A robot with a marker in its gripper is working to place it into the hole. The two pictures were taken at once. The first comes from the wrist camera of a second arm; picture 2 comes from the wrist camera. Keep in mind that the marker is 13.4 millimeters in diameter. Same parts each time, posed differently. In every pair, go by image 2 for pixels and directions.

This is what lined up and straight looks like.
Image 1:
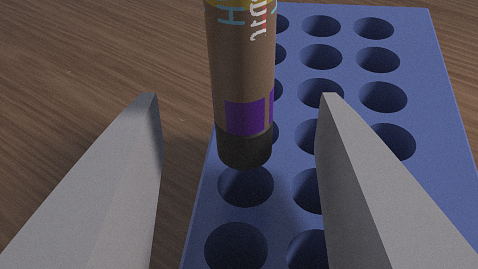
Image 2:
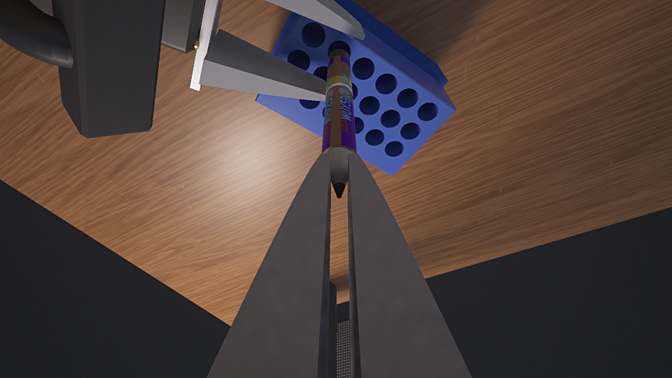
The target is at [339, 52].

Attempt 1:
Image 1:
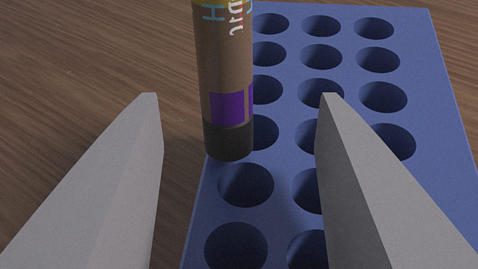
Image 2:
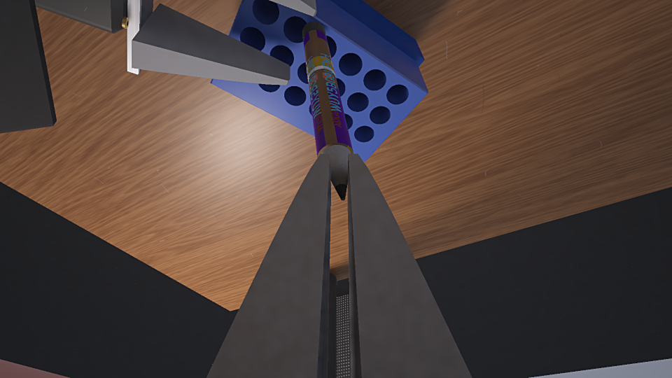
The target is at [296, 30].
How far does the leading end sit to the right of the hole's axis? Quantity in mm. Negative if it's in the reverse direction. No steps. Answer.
+10
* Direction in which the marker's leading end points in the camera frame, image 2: [-0.13, -0.74, 0.67]

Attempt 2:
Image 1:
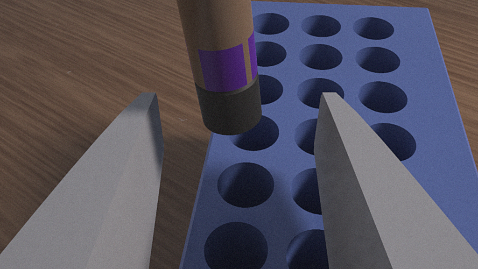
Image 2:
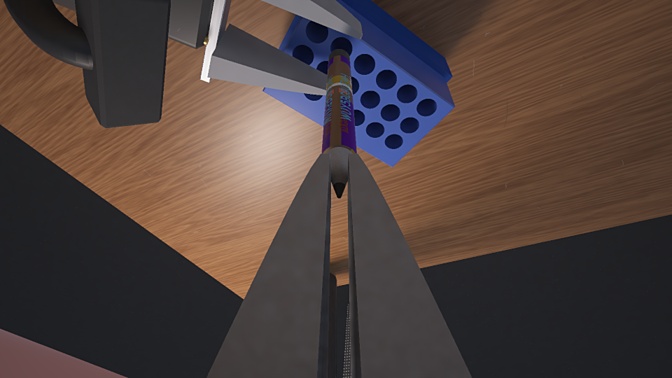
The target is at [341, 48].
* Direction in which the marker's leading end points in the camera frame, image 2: [0.00, -0.64, 0.77]
